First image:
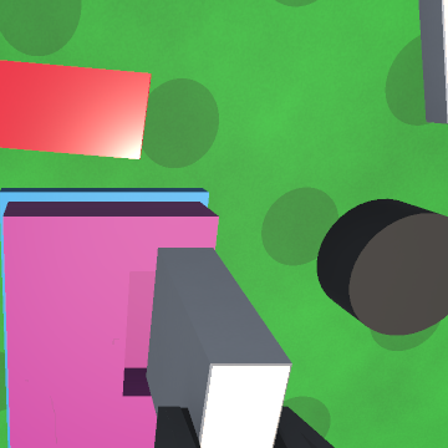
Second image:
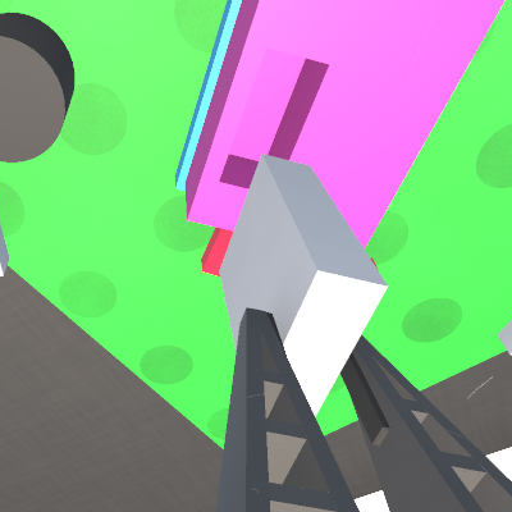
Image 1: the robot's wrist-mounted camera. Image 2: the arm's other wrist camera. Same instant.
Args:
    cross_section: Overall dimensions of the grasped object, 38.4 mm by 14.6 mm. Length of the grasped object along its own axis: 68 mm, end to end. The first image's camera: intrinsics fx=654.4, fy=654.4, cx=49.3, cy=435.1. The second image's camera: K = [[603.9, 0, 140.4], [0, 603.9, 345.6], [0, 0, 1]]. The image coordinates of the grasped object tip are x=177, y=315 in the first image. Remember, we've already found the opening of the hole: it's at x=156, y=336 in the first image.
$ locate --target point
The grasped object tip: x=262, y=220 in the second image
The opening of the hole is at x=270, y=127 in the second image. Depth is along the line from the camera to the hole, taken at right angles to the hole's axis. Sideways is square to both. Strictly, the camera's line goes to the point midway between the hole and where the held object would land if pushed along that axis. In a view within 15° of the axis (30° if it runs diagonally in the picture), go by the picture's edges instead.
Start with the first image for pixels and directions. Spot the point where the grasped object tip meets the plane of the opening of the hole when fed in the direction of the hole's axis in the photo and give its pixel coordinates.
x=161, y=285

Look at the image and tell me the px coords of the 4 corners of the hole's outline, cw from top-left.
x=129, y=271, x=192, y=271, x=179, y=396, x=122, y=396

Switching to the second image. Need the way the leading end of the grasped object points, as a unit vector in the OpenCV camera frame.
[0.01, -0.59, 0.81]

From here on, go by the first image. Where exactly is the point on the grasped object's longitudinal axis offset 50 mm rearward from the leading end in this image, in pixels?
x=215, y=405

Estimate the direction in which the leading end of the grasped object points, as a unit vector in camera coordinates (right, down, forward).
[0.00, -0.55, 0.84]

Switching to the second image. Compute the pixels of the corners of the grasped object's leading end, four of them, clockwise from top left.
x=262, y=154, x=308, y=166, x=261, y=278, x=220, y=269

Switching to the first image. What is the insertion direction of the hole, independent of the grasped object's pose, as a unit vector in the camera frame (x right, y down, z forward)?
[0.00, -0.47, 0.88]

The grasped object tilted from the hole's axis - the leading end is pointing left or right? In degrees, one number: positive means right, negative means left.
2

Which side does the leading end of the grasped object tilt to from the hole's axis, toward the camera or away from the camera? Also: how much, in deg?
Toward, 4 degrees

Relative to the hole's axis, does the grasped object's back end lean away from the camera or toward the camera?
Away

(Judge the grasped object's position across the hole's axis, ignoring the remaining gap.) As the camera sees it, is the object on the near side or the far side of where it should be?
the near side

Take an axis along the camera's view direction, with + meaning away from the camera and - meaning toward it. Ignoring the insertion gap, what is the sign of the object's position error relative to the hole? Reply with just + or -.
-

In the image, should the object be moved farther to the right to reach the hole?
No

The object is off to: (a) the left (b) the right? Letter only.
b

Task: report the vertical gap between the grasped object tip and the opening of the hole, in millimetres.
31 mm

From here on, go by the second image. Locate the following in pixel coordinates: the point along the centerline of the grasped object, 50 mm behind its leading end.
x=295, y=310

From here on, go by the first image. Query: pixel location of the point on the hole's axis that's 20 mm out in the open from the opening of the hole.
x=165, y=358

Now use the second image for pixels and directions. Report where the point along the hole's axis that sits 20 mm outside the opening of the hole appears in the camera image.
x=279, y=152

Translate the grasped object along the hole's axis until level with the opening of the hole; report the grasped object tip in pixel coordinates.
x=250, y=176
